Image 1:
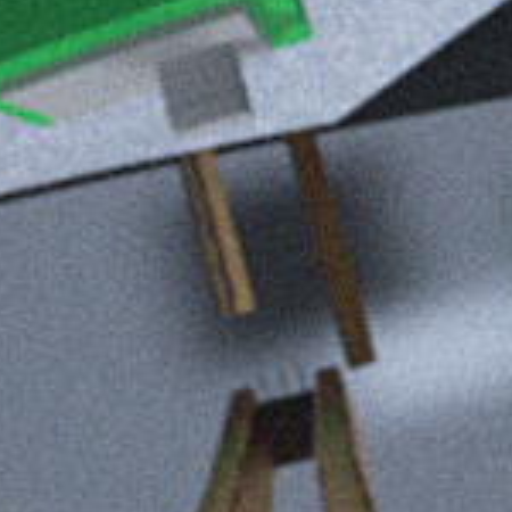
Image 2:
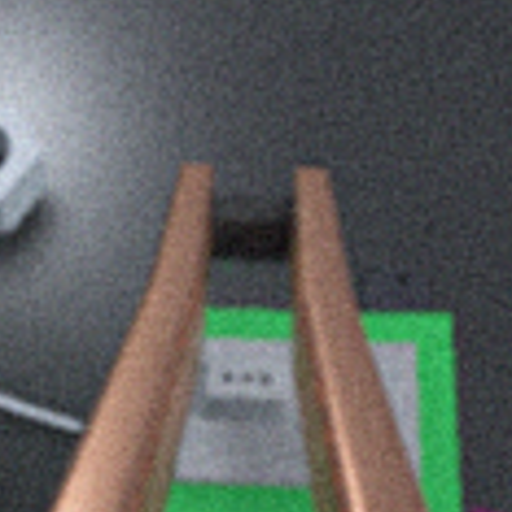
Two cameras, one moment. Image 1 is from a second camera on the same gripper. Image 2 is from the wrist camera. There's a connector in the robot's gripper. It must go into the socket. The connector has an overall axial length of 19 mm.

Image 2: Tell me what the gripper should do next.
It's lined up and straight, so slide it straight in.
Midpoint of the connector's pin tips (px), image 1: (277, 362)
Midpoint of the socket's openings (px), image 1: (214, 127)
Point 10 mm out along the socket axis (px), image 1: (228, 179)
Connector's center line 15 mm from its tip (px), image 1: (299, 440)
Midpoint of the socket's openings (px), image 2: (246, 378)
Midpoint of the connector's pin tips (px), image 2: (250, 269)
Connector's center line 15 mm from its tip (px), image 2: (252, 220)
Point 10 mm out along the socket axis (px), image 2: (247, 357)
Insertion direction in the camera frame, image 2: [-0.01, 0.64, 0.77]
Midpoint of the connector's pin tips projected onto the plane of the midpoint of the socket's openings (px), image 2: (246, 377)
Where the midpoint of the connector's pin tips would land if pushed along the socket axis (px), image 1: (214, 127)
